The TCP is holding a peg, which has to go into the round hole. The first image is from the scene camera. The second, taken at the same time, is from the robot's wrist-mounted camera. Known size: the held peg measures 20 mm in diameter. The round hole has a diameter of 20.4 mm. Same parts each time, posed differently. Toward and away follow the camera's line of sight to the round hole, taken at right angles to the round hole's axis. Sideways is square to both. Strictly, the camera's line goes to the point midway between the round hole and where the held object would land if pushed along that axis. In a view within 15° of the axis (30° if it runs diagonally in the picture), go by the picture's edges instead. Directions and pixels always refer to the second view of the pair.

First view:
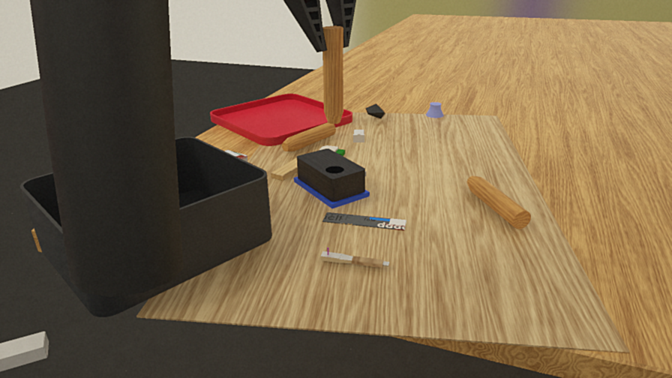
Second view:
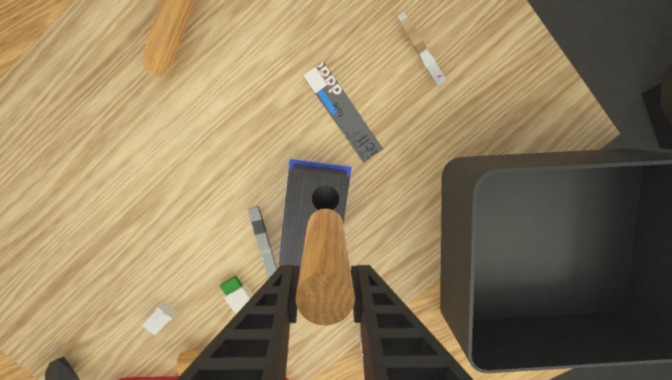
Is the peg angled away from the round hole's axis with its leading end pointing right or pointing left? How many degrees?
0.0°
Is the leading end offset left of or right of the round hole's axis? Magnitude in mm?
0 mm
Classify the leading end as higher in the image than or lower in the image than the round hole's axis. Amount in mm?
0 mm
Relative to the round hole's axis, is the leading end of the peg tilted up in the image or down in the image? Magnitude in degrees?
0.0°
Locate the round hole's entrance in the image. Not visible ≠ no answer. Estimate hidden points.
[325, 198]
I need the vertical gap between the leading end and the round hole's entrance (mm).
54

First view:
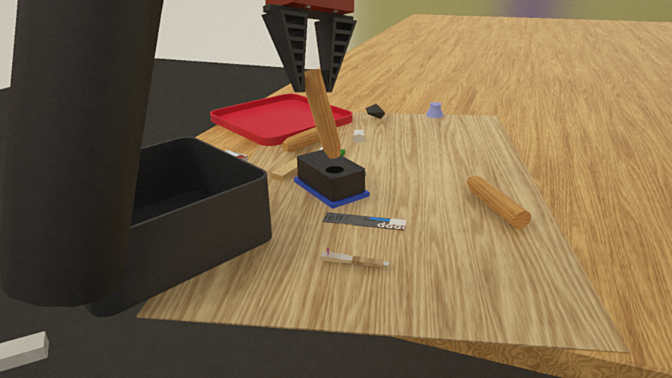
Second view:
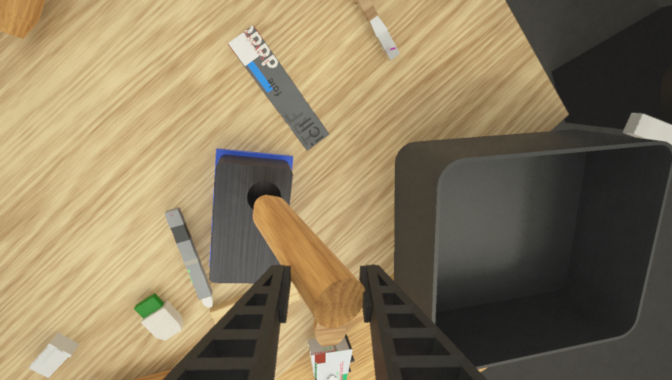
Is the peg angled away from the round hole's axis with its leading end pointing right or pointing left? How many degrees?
13.7° left
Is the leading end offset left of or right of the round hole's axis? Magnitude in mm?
0 mm
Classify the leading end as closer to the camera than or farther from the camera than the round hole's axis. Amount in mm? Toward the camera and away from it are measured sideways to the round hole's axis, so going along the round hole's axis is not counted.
0 mm
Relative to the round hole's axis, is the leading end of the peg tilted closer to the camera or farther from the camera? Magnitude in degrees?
5.8° closer
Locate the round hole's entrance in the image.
[264, 197]
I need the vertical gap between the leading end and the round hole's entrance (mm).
16

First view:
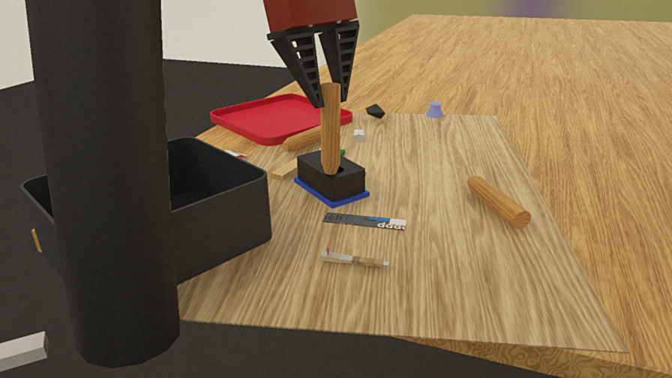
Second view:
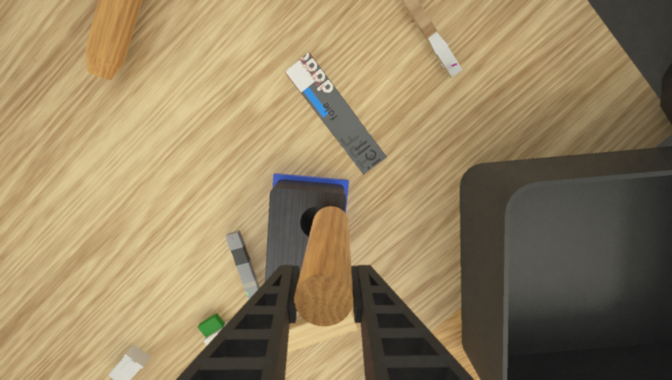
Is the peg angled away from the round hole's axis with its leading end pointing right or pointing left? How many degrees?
1.7° right
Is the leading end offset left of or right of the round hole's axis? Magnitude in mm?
8 mm right
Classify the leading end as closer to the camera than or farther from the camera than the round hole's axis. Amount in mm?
4 mm closer
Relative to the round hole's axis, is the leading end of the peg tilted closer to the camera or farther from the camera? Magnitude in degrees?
1.1° closer
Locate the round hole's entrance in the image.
[317, 222]
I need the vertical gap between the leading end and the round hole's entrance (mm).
1

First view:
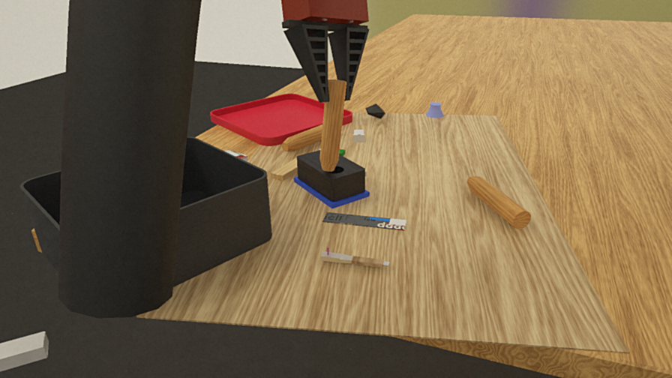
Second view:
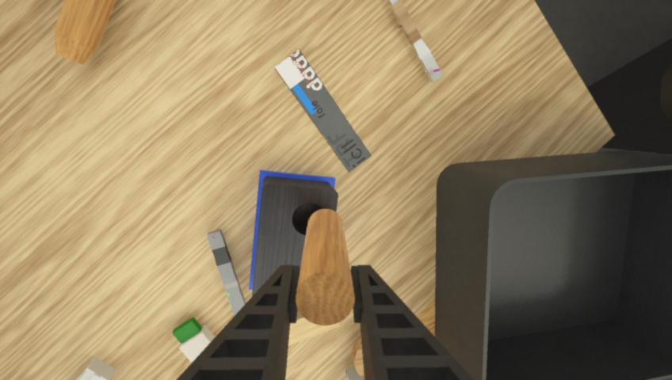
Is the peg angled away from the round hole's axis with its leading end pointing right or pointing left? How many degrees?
8.0° right
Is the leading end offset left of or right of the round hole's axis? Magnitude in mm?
9 mm right
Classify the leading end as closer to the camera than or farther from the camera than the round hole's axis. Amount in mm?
4 mm farther
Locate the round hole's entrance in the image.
[309, 219]
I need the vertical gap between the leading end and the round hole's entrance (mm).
3

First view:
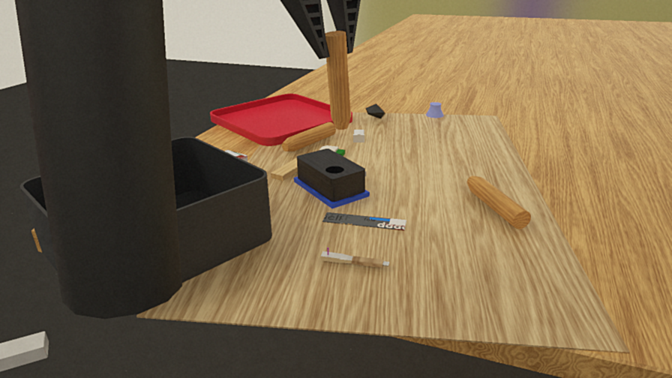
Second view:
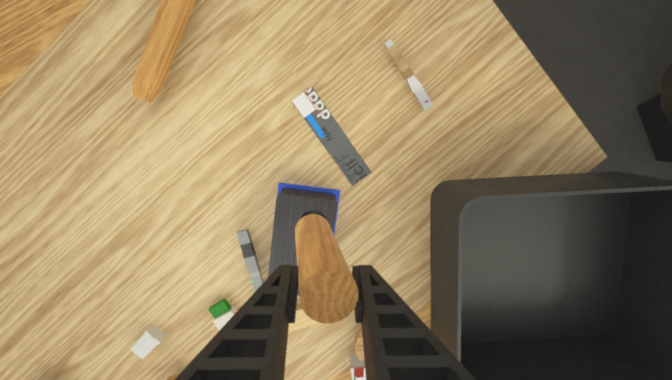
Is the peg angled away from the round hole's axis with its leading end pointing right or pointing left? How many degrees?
6.0° left
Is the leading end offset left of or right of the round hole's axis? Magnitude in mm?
1 mm right
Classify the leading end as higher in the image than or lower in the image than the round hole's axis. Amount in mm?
13 mm higher
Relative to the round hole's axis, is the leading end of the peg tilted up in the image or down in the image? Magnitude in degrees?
1.4° down
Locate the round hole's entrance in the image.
[313, 223]
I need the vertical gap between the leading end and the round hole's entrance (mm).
52
